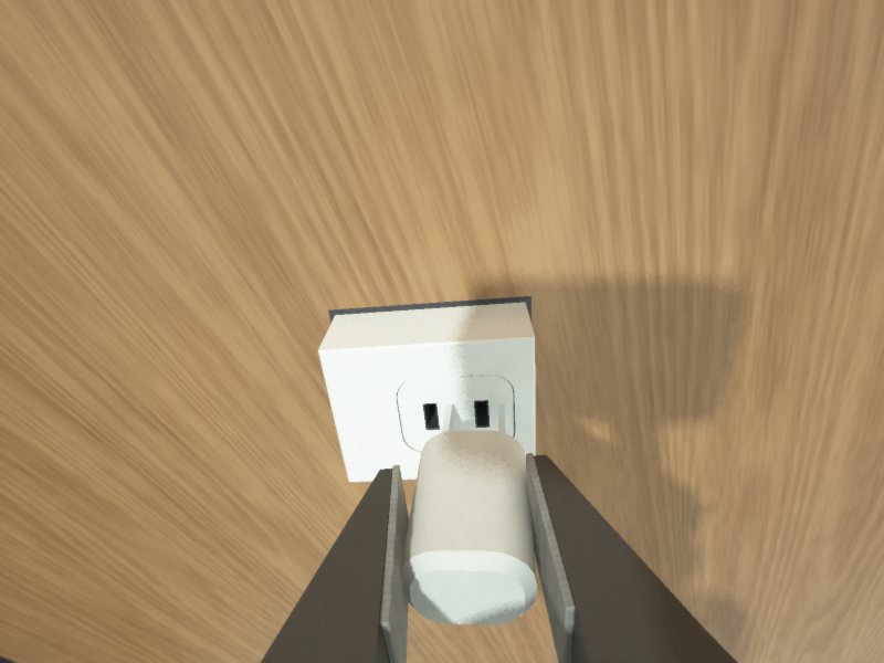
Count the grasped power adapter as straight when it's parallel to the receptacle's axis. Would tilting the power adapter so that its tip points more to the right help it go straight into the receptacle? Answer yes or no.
no
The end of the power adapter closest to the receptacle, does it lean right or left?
It leans right.
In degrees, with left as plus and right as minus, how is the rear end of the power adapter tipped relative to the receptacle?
+3°
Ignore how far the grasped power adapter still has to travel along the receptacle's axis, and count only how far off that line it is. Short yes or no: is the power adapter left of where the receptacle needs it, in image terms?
No
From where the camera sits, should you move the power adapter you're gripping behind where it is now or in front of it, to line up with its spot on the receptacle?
Behind
